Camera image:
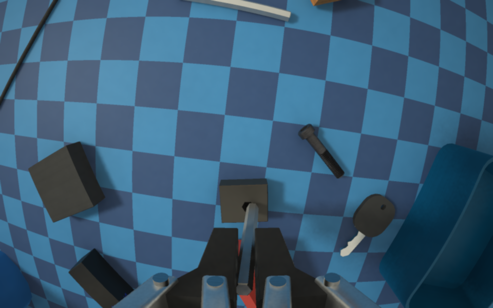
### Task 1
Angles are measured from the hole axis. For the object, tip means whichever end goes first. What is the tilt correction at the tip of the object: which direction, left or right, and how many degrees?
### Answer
Left, 4°

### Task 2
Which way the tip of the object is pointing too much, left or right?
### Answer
It points too much to the right.

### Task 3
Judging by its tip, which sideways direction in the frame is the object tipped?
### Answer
Right

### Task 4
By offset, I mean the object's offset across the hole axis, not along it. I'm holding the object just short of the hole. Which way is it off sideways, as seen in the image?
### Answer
Right.

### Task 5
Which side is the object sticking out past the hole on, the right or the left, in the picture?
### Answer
right
